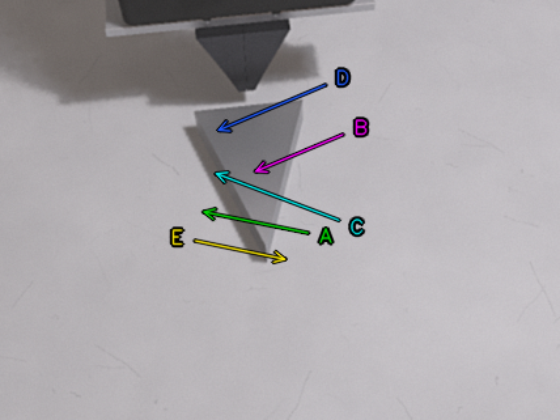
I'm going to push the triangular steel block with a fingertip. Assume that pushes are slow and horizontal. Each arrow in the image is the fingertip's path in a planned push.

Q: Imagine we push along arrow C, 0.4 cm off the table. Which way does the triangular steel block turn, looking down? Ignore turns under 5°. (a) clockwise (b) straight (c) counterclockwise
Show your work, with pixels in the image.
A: The push goes from (338, 220) to (216, 173).
In the image, it goes mostly left.
The center of mass is at (254, 159). Projected to the push's height, it's at (255, 164).
The push's line passes below the center of mass.
Pushing left, below the center of mass, turns it clockwise.
Answer: a
